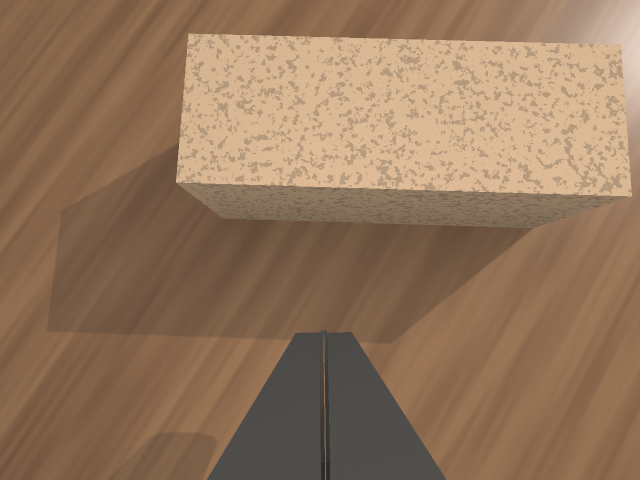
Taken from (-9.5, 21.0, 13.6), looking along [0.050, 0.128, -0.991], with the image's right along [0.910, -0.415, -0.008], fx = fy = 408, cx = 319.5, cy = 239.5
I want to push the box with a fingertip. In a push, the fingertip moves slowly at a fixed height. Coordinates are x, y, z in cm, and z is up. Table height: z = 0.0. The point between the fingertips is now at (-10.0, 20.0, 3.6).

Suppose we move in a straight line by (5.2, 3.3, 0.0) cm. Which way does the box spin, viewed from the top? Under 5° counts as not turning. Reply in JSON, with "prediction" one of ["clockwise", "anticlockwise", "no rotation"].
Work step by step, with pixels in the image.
The push goes from (323, 343) to (455, 135).
In the image, it goes mostly up.
The center of mass is at (388, 146). Projected to the push's height, it's at (396, 126).
The push's line passes right of the center of mass.
Pushing up, right of the center of mass, turns it counterclockwise.
Answer: {"prediction": "anticlockwise"}

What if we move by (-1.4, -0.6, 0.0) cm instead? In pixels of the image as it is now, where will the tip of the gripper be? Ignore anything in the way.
(282, 392)

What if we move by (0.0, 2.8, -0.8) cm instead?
(279, 240)
